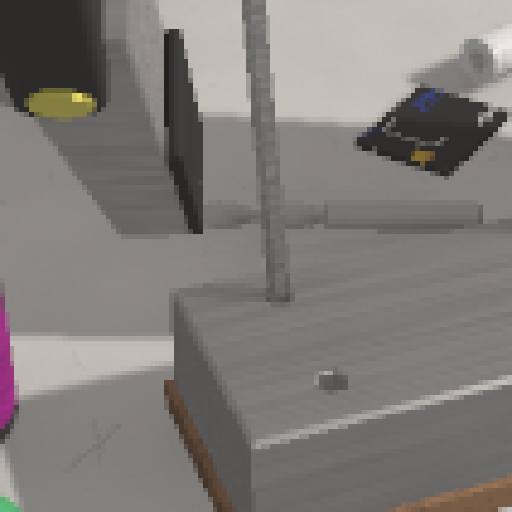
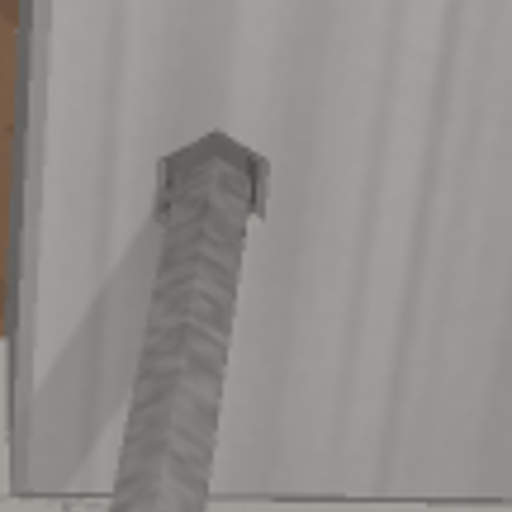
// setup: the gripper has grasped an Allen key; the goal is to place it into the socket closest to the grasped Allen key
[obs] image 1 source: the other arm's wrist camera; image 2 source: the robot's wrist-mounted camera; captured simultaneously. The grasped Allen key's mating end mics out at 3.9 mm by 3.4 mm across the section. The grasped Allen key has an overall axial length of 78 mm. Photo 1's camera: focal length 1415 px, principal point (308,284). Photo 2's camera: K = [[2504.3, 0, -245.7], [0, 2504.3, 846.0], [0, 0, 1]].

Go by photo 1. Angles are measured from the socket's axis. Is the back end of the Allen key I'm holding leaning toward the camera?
No.
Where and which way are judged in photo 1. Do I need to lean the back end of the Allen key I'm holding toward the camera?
Yes.
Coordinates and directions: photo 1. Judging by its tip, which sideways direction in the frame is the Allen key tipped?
Right
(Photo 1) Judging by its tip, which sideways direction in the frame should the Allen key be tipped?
Left
